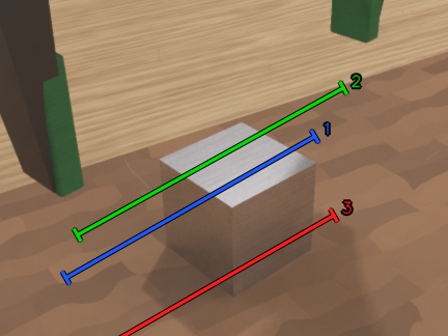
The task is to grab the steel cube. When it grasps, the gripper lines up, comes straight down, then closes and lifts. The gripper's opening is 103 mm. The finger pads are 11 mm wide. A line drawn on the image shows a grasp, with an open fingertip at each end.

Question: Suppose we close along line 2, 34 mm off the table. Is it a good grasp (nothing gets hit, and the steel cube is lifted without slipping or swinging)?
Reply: No
